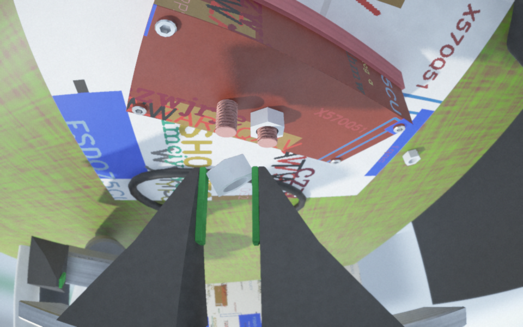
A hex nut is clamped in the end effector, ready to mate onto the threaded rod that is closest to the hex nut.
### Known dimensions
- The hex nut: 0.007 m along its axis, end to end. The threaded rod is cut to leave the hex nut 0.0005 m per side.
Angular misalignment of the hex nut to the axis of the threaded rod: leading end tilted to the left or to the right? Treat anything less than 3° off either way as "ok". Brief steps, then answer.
Leading end at (225, 166)
10 mm back along its center line: (240, 193)
If it were straight, that would be at (224, 197)
The difference has a component of 16.3 px to the right
At about 3.28 px/mm, that's 16.3 / 3.28 = 5.0 mm
Its tail end leans asin(5.0 / 10) = 30° that way, so its leading end points to the left
Answer: left
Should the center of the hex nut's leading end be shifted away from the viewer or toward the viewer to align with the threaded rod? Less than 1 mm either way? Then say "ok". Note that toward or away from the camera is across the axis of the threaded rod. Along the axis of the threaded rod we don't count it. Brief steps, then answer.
Leading end at (225, 166), threaded rod at (225, 132)
Gap along the axis ≈ 14.6 mm
Pushed straight on, it lands at (227, 126)
Its miss has a component of 6.1 px toward the viewer
Scale that way ≈ 1.47 px/mm
Offset = 6.1 / 1.47 = 4.1 mm
Answer: away
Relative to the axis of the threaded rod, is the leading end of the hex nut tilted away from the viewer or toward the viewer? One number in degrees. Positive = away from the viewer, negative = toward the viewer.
-3
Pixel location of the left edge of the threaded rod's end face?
(215, 132)
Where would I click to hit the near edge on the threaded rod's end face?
(226, 127)
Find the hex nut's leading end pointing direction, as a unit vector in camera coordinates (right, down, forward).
[-0.50, -0.83, 0.24]
